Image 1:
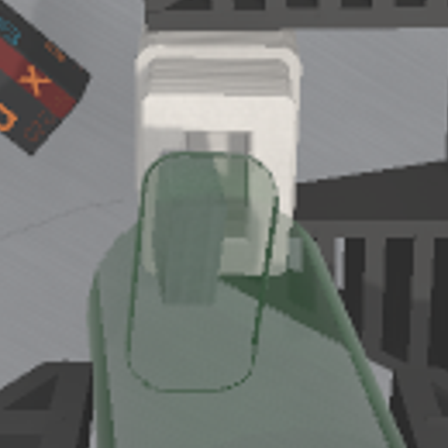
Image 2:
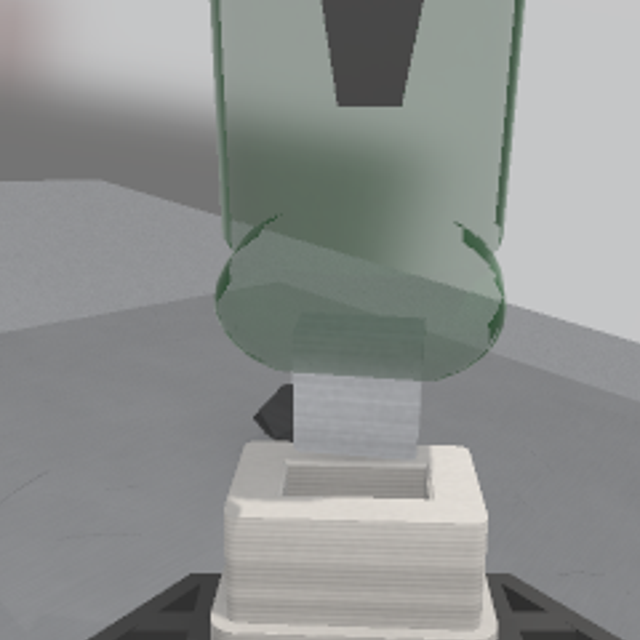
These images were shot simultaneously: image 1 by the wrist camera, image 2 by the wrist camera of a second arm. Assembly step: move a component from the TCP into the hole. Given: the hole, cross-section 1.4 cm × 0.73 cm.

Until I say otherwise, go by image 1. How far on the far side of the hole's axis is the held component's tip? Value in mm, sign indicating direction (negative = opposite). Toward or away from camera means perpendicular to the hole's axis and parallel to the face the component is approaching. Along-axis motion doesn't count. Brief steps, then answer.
Image 1: tip at [179, 195], hole at [216, 188]
Image 2: tip at [357, 441], hole at [355, 478]
Let g be the gap along the axis, d the offset away from image 1's camera, and s the offset to the right in image 1
s ≈ -4.3 mm
In image 1 it looks 0.8 mm out along the axis: 0.49 g + 0.87 d + 0.03 s = 0.8
In image 2 it looks 3.7 mm out along the axis: 0.9 g + 0.01 d - 0.43 s = 3.7
Solving: g = 2.1 mm, d = -0.1 mm
Answer: -0.1
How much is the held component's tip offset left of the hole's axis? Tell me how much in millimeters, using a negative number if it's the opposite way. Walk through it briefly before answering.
Tip at [179, 195], hole at [216, 188]
Gap along the axis ≈ 2.1 mm
Pushed straight in, it lands at [180, 186]
Its miss has a component of 36.5 px left
Scale that way ≈ 8.56 px/mm
Offset = 36.5 / 8.56 = 4.3 mm
Answer: 4.3
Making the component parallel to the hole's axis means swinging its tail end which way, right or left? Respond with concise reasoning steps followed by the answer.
Tip at [179, 195]
30 mm back along its center line: [220, 357]
If it were straight, that would be at [169, 359]
The difference has a component of 51.0 px right
At about 10.99 px/mm, that's 51.0 / 10.99 = 4.6 mm
Its tail end leans asin(4.6 / 30) = 9° that way, so its tip points left
Answer: Left
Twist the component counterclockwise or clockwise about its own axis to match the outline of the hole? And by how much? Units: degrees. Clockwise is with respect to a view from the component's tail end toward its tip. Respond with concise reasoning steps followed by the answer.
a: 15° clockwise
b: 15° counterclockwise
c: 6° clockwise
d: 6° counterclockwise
Across its tip, its midline runs from [156, 194] to [202, 196]
Matched to the hole, that would run from [156, 196] to [202, 194]
So it's rolled about 6° clockwise
Answer: d
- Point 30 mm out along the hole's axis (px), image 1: [216, 347]
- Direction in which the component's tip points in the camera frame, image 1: [-0.15, -0.40, 0.90]
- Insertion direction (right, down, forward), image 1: [0.01, -0.41, 0.91]
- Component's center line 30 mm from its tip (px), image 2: [363, 147]
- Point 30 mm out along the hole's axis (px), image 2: [361, 167]
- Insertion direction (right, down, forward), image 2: [-0.01, 0.96, 0.29]
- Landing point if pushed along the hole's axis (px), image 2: [357, 460]
